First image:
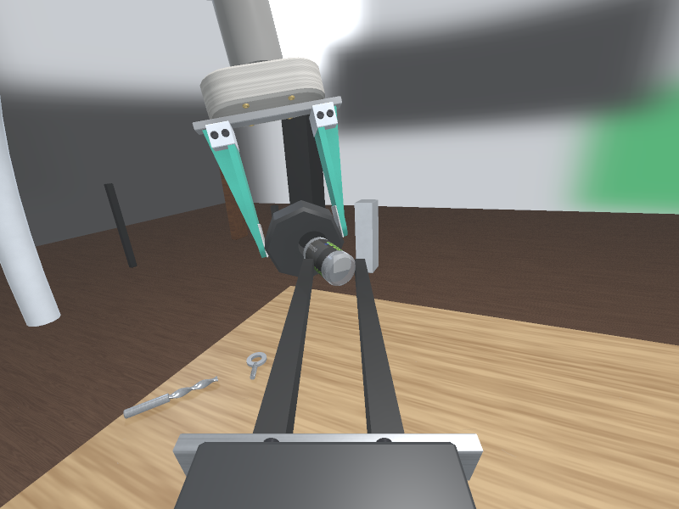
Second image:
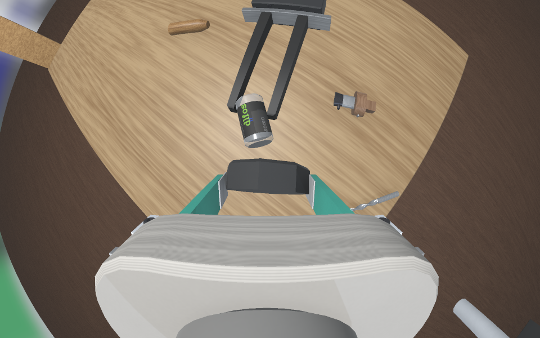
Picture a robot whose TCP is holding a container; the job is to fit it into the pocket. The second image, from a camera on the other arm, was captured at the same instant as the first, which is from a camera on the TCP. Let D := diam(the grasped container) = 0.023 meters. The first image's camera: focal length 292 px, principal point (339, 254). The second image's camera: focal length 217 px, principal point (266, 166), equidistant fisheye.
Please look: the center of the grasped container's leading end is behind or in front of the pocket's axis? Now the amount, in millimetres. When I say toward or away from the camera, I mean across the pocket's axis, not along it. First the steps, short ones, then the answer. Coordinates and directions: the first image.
The first image: leading end at (316, 250), pocket at (313, 245)
The second image: leading end at (260, 144), pocket at (259, 165)
Let g be the gap along the axis, d the offset away from the first image's camera, and s the offset to the right in the first image
s ≈ 0.7 mm
In the first image it looks 4.8 mm out along the axis: 0.45 g + 0.9 d = 4.8
In the second image it looks 16.6 mm out along the axis: 0.99 g - 0.16 d = 16.6
Solving: g = 16.3 mm, d = -2.8 mm
Final answer: in front, 2.8 mm
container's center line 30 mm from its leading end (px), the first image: (335, 265)
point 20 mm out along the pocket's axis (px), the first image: (317, 256)
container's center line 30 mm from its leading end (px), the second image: (251, 109)
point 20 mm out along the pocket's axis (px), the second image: (261, 140)
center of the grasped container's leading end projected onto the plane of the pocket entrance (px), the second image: (258, 165)
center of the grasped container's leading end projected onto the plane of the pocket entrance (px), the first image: (313, 241)
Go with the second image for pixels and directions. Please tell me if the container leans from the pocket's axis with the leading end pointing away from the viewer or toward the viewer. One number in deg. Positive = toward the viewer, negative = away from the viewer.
-1
